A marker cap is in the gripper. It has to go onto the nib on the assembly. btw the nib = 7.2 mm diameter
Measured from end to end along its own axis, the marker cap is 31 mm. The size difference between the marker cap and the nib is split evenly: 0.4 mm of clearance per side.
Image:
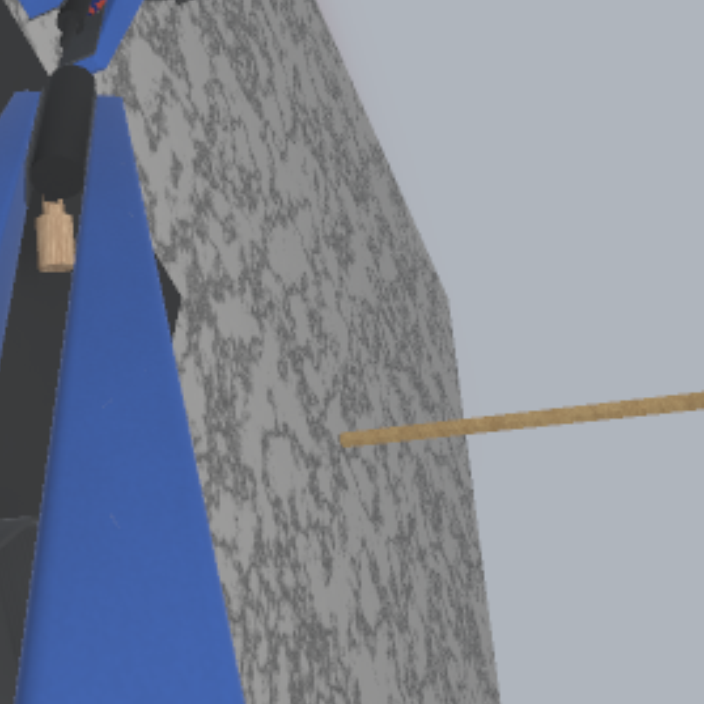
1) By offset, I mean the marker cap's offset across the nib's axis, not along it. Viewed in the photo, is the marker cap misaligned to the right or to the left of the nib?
Right
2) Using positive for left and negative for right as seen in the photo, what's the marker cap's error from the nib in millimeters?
-3.7 mm
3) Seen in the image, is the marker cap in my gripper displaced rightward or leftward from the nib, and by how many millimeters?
Rightward, 3.7 mm
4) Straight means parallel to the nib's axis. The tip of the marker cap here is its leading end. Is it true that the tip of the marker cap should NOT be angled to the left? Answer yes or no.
yes
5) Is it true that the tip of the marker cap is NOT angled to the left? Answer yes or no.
no
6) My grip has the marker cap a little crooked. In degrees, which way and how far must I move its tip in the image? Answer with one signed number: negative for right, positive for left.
-2°
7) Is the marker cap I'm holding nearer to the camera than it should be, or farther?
It's farther than it should be.
